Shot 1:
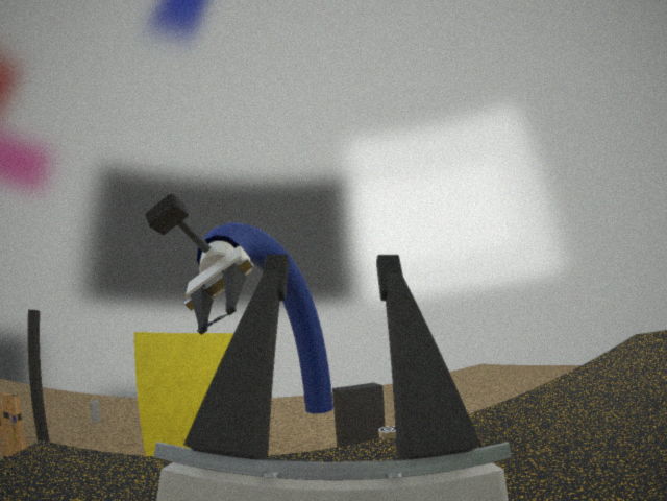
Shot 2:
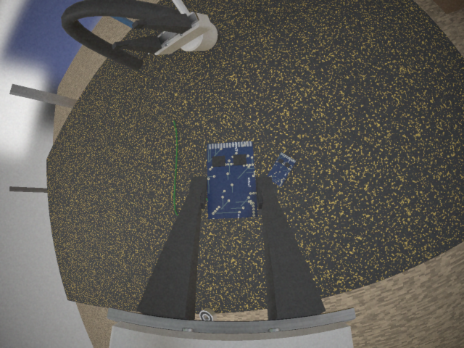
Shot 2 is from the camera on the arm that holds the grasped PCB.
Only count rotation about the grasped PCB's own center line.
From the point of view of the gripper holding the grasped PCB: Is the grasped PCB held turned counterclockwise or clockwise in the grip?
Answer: counterclockwise

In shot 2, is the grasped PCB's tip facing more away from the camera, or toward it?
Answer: away
